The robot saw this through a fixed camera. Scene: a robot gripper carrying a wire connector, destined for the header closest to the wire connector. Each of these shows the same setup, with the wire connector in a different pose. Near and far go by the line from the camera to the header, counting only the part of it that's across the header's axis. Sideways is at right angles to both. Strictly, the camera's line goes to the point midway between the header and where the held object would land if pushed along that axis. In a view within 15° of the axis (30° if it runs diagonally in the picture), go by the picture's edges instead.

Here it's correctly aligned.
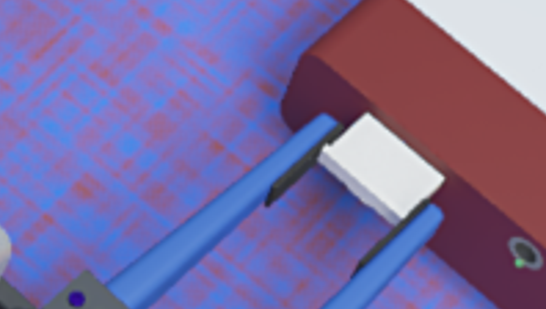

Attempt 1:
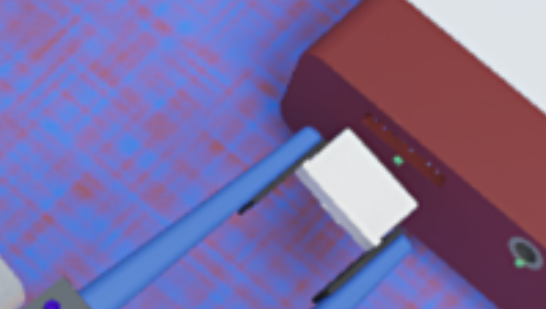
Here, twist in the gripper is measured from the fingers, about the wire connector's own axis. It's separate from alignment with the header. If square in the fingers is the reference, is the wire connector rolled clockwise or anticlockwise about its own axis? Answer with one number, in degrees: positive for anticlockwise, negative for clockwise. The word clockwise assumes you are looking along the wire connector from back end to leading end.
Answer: 4
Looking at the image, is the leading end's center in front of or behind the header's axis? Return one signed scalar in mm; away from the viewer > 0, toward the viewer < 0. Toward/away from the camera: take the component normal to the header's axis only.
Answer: -2.4
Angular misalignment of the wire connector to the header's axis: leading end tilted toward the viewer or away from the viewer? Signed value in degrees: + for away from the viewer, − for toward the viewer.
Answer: -1
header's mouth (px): [403, 149]

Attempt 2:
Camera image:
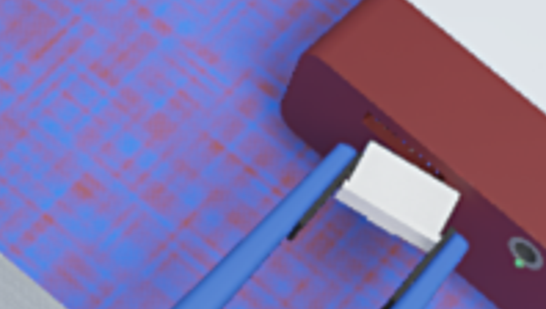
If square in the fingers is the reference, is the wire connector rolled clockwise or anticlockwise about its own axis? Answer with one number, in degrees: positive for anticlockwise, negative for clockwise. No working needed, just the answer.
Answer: 0
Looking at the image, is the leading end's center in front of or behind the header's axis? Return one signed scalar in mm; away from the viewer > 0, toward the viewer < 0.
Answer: -1.6
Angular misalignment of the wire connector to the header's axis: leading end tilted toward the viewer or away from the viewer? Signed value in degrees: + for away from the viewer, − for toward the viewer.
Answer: 8
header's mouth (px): [403, 149]

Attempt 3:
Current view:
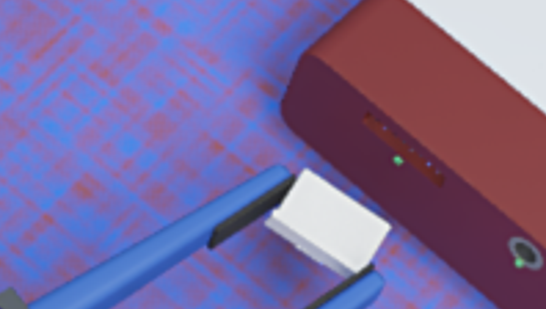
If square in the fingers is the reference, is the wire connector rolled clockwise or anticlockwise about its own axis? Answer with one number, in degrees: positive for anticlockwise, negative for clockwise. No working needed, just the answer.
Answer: -8
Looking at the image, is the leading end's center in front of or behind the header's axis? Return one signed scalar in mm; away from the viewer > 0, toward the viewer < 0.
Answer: 2.2
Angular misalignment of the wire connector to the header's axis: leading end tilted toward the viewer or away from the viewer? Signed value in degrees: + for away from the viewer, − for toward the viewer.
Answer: 3
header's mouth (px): [403, 149]

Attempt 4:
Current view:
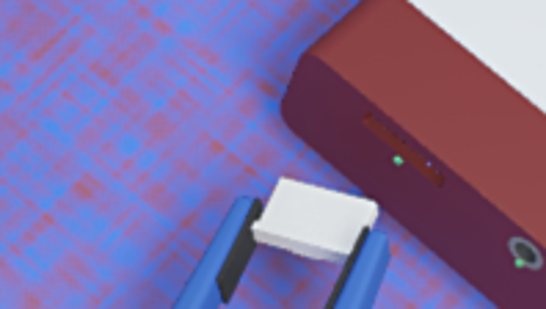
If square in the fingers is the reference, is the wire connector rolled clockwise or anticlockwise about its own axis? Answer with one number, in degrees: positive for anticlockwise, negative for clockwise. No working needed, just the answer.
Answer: -2
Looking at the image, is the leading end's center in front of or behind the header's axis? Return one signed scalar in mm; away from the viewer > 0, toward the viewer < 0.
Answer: 4.5
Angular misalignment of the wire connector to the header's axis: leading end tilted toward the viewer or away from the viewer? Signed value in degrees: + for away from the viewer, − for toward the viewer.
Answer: 3
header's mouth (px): [403, 149]

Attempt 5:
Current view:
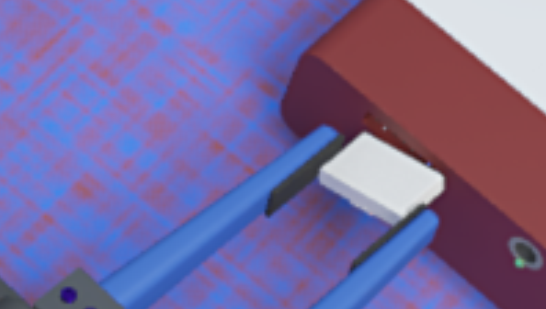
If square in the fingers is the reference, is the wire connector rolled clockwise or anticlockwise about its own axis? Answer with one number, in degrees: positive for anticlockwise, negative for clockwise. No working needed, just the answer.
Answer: 17
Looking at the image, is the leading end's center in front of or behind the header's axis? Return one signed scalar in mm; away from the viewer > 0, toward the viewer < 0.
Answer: 1.7
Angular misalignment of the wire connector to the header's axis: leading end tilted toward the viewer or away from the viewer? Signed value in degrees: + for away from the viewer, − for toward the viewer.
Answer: 0
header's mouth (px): [403, 149]

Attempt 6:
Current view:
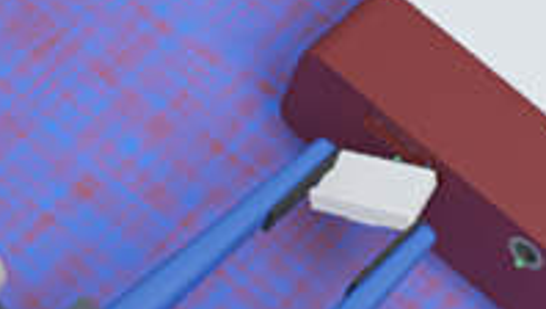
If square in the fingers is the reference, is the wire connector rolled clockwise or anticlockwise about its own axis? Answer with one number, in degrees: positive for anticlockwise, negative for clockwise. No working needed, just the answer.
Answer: 27
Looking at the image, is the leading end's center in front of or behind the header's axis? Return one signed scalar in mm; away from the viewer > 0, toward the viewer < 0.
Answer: 2.7
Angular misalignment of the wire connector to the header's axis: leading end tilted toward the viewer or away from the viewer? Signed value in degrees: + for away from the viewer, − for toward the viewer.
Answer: 9
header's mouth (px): [403, 149]

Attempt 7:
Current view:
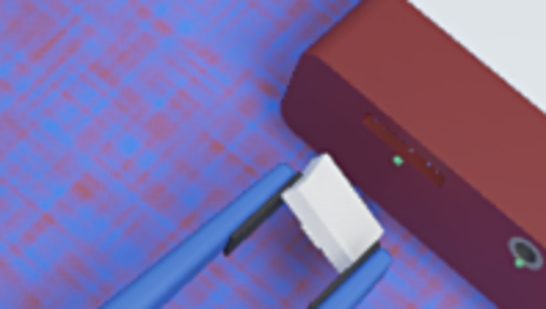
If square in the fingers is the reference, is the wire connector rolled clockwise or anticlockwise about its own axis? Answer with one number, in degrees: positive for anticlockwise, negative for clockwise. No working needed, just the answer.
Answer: -26
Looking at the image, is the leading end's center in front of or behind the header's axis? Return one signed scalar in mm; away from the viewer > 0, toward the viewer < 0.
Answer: 9.3
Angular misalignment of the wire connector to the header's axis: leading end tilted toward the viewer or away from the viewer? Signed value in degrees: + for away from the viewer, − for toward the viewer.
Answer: 18
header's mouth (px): [403, 149]
